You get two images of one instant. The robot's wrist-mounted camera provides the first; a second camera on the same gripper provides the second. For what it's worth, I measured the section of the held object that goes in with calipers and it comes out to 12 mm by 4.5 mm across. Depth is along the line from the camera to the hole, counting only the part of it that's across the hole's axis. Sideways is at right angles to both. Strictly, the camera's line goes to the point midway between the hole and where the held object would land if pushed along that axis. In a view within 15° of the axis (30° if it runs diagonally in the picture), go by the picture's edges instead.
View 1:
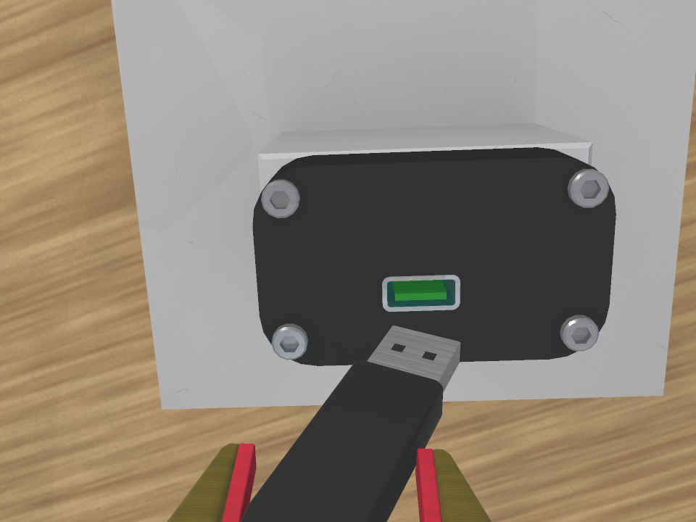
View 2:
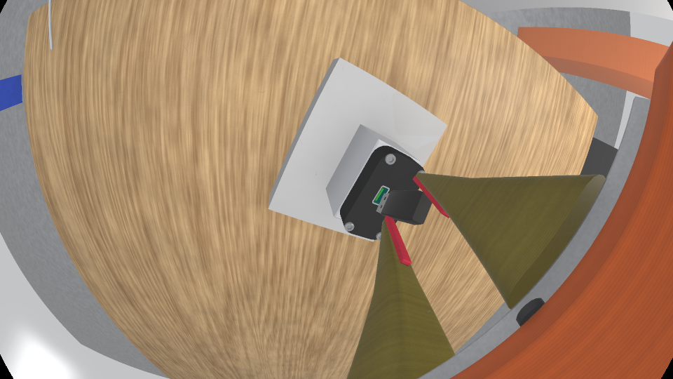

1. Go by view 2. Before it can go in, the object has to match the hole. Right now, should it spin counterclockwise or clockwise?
counterclockwise

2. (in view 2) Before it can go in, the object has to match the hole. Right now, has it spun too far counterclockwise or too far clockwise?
clockwise

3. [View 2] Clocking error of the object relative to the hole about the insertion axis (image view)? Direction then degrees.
CW 3 deg

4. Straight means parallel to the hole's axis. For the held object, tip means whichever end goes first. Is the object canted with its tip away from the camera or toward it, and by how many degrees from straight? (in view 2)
Tip away from the camera, 24°

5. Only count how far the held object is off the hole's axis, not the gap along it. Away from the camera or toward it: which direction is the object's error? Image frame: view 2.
Toward the camera.

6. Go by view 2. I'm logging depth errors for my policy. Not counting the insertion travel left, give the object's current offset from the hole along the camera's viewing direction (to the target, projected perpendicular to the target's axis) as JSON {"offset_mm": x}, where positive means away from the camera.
{"offset_mm": -4}

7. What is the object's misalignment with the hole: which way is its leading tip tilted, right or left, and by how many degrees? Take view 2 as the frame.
Left, 16 degrees

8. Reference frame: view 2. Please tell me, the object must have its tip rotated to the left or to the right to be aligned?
To the right.

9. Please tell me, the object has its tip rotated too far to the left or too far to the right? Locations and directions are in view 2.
Too far to the left.

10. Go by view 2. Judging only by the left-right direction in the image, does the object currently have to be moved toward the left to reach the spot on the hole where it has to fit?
No

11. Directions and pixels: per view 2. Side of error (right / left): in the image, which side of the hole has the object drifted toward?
Left
